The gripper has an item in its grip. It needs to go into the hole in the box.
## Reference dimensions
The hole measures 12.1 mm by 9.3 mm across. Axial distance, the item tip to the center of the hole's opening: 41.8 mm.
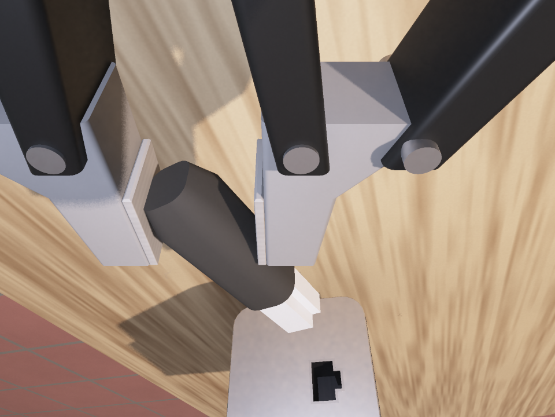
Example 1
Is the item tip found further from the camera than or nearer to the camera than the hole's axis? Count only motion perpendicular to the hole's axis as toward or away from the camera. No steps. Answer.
Further
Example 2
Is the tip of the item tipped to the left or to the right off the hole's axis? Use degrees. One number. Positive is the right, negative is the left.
16
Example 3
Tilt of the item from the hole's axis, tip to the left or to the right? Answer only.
Right
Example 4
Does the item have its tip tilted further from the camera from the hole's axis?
No
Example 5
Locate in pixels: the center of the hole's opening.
[323, 380]
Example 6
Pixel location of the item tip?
[300, 308]
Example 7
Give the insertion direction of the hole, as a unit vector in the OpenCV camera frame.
[0.21, 0.64, 0.74]
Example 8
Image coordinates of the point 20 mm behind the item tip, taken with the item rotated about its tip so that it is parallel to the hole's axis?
[284, 265]
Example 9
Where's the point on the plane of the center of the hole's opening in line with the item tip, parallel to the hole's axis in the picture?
[321, 366]
